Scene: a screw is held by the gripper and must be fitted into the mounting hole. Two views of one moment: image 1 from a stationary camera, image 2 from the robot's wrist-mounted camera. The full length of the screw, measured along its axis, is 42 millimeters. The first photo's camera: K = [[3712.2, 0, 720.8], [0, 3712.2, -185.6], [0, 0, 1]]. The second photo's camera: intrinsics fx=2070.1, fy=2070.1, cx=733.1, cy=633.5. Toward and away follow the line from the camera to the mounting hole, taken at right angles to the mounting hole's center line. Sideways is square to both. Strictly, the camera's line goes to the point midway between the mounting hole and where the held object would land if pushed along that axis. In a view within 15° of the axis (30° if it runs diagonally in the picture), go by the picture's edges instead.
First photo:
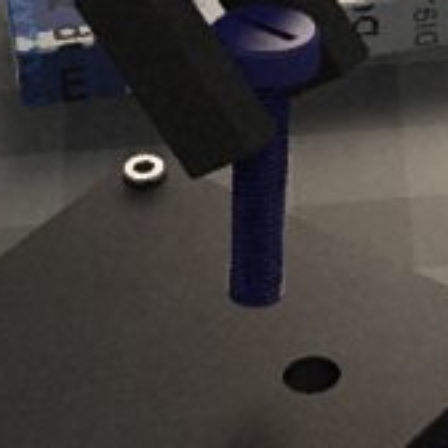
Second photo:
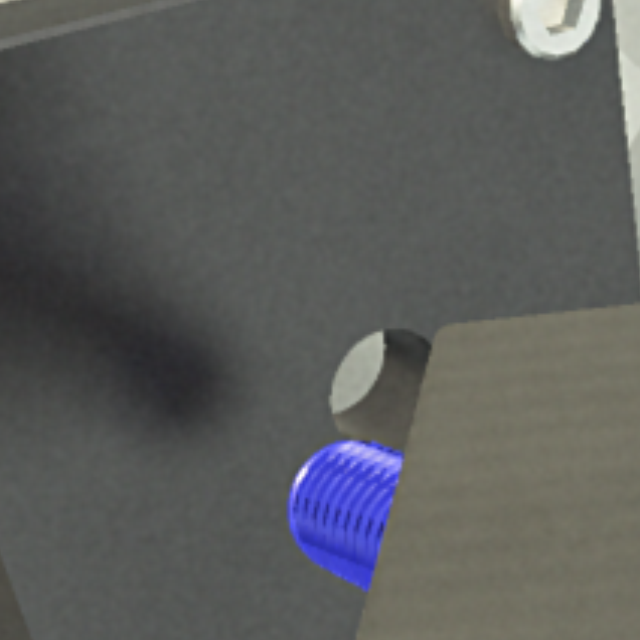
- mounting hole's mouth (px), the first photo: (311, 375)
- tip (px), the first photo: (255, 295)
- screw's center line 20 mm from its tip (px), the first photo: (259, 171)
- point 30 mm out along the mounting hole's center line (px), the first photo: (299, 207)
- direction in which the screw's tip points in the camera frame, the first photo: [-0.08, 0.91, 0.40]
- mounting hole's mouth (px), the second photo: (388, 391)
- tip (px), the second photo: (347, 504)
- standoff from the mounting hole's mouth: 11 mm
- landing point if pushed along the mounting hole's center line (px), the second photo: (263, 445)
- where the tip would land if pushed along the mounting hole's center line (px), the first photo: (260, 353)
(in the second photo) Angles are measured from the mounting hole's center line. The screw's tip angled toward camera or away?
away
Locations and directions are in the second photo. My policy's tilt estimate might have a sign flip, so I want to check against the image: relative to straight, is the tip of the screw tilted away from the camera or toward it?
The tip is tilted away from the camera.
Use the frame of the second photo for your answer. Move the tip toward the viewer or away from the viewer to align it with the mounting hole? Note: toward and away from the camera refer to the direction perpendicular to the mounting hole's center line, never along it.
away
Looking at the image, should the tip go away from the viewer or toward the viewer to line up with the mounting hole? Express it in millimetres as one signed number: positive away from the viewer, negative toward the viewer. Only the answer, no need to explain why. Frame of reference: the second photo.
6
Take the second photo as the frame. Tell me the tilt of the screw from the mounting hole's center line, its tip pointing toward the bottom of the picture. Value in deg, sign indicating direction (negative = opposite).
5
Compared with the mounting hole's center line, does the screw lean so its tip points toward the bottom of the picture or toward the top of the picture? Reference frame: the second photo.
down
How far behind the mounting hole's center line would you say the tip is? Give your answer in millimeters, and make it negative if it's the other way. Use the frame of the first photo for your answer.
6
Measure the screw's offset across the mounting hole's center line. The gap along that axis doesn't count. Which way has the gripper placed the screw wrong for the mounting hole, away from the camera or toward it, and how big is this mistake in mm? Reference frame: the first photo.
Away from the camera, 6 mm.
